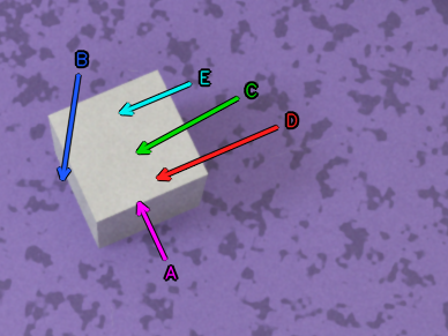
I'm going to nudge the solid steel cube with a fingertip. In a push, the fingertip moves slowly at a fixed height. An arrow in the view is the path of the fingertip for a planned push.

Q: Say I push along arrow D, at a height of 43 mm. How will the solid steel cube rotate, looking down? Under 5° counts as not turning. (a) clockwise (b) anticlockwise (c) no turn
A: a

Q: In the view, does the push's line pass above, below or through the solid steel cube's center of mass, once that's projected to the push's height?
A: Below it

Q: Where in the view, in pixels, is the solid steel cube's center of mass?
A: (127, 162)

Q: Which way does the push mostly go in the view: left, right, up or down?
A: left

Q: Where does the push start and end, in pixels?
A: From (276, 127) to (158, 178)
